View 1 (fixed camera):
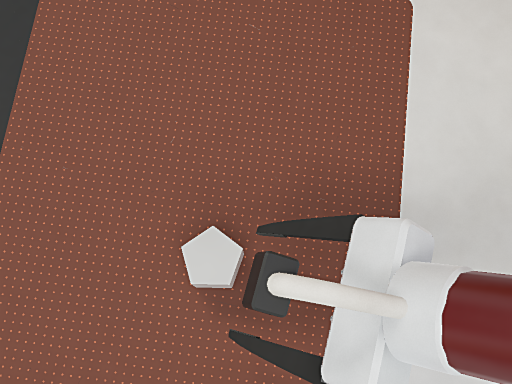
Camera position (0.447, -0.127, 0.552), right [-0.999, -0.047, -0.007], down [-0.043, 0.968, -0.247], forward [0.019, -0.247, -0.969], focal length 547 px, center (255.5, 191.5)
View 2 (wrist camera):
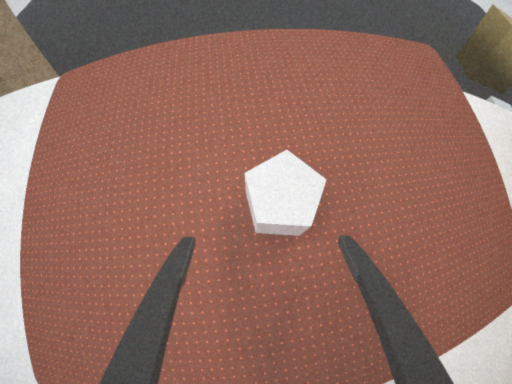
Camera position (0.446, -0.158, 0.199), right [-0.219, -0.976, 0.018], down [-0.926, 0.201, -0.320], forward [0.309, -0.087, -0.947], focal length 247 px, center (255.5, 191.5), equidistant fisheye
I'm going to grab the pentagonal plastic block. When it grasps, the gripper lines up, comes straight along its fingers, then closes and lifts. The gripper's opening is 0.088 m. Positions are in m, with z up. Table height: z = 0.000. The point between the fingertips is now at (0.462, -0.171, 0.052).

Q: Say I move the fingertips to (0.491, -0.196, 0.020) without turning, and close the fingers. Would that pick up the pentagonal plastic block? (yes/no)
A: yes

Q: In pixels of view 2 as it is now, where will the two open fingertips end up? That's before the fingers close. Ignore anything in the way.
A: (229, 202) and (342, 202)

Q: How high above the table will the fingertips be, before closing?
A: 0.020 m
